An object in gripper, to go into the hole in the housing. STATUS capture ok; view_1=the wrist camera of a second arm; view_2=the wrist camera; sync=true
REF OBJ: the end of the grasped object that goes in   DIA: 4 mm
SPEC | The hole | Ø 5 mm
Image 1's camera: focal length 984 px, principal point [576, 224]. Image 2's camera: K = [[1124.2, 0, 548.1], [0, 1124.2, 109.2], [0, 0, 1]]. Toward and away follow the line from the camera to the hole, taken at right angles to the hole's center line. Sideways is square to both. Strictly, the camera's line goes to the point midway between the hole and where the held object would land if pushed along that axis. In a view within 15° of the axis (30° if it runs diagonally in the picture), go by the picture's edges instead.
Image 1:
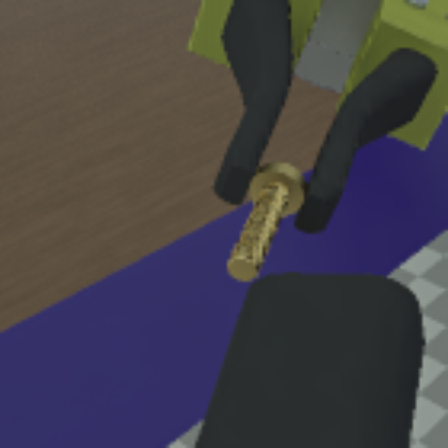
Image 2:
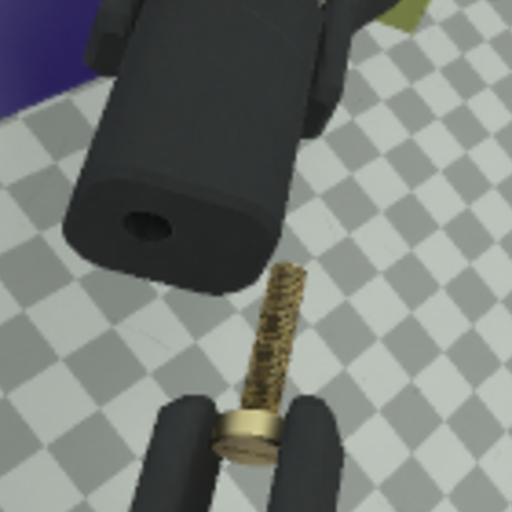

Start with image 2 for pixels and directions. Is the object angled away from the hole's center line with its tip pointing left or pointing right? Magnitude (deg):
1° right
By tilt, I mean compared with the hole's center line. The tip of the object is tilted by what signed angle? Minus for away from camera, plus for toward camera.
+8°
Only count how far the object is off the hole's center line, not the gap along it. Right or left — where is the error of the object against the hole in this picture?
Right
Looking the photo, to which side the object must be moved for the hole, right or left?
Left
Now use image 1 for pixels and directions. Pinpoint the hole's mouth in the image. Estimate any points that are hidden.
[359, 313]
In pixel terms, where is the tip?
[242, 269]
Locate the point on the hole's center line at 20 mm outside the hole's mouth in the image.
[383, 207]
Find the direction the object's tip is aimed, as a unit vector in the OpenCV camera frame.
[-0.01, 0.59, -0.81]
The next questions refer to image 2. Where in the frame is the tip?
[289, 270]
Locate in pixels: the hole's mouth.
[146, 230]
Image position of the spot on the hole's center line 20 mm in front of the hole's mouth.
[95, 398]
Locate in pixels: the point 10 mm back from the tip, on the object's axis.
[270, 358]
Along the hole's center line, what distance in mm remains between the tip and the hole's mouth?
3.3 mm
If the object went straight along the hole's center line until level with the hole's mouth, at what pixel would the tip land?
[293, 246]
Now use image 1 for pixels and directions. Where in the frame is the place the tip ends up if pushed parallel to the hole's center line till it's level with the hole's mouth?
[235, 289]
